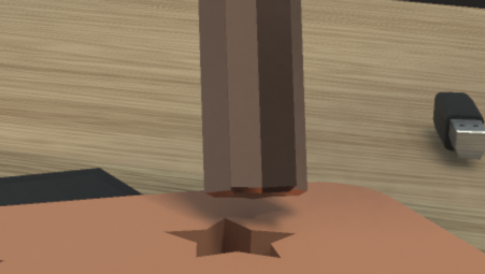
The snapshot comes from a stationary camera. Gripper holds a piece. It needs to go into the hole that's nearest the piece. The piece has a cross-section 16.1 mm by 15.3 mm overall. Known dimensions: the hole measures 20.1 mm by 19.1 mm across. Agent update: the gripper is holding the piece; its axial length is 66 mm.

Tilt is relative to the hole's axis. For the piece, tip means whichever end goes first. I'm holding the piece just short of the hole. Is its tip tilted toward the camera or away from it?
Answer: Toward the camera.

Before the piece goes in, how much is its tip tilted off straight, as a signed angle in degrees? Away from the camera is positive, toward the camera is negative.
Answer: -22°

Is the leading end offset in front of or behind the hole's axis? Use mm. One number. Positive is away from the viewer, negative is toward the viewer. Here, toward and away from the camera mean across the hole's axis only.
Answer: 10.1

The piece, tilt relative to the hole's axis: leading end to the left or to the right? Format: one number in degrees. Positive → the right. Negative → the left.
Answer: 5

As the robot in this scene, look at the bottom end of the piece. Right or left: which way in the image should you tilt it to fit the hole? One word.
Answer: left

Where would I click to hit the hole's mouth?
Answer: (232, 239)

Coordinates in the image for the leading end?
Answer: (258, 195)

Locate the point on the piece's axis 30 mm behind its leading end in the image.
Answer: (252, 1)

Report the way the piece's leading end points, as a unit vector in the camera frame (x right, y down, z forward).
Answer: [0.04, 1.00, -0.06]

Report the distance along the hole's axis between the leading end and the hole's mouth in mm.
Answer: 4.0 mm

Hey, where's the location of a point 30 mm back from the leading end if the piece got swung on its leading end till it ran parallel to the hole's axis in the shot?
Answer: (268, 2)

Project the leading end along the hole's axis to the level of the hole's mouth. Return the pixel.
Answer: (257, 220)

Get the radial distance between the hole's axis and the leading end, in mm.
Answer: 10.7 mm
